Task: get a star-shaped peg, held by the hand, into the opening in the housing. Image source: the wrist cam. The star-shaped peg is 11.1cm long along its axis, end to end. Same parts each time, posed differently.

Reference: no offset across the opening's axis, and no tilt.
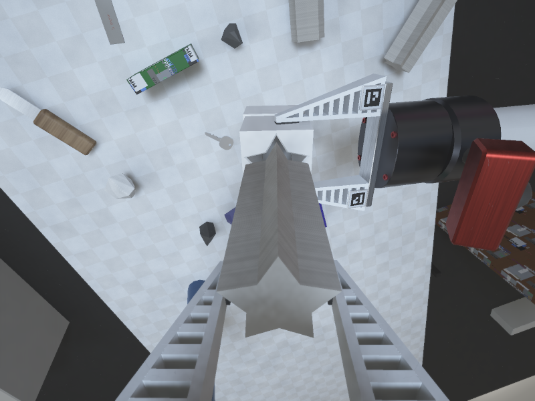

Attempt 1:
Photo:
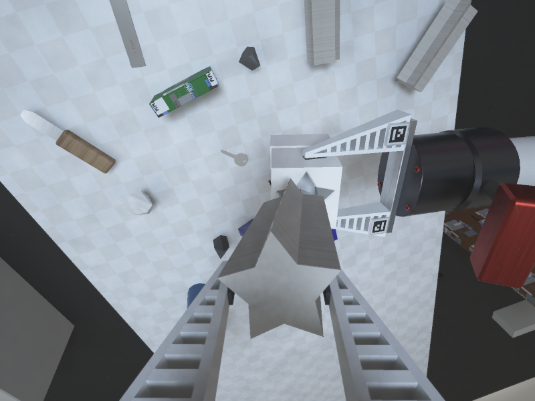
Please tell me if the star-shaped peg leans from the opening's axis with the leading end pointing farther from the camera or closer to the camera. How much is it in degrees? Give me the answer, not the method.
farther, 17.1°
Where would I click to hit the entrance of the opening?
(305, 199)

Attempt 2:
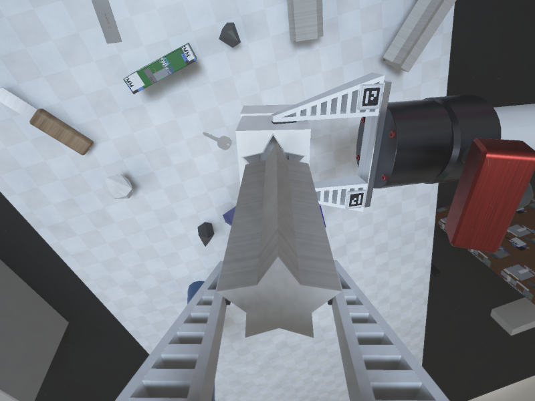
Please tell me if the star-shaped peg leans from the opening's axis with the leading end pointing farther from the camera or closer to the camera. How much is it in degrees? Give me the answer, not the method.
0.0°
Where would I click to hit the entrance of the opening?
(273, 166)
